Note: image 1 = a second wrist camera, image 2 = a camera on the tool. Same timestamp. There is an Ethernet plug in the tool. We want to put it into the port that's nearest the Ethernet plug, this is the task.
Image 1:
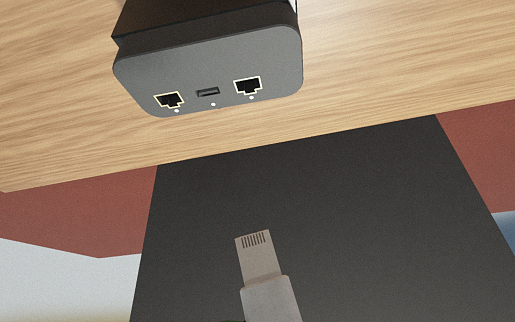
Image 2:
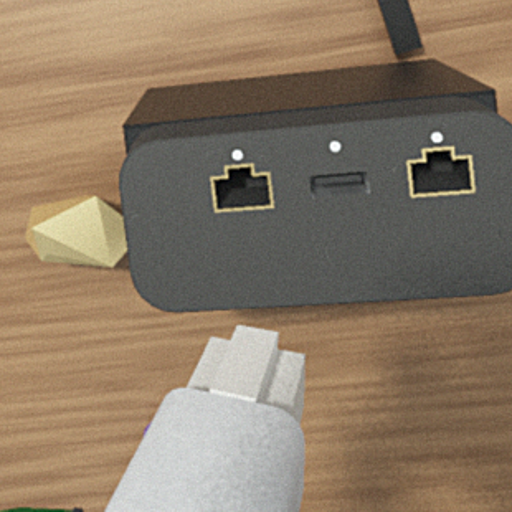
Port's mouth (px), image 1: [248, 84]
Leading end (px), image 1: [252, 236]
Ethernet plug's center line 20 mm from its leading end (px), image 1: [268, 300]
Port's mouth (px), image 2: [242, 192]
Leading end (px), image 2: [257, 369]
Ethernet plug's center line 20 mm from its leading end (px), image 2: [220, 475]
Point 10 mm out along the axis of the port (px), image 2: [242, 206]
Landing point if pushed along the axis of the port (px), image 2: [247, 190]
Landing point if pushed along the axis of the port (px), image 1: [245, 85]
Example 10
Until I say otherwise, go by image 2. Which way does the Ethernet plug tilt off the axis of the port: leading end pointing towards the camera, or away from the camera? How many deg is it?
Towards, 0.8°
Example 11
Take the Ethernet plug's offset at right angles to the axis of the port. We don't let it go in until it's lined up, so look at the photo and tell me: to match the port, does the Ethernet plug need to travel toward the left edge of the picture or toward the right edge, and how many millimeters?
Toward the left edge, 1 mm
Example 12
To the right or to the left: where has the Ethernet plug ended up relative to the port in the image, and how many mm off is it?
To the right, 1 mm
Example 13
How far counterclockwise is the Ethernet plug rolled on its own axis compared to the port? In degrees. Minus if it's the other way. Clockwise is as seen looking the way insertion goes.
-7.8
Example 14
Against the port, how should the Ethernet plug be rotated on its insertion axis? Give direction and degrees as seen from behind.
Anticlockwise 7.8°
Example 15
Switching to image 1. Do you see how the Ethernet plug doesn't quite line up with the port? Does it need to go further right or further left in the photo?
It needs to go further right.
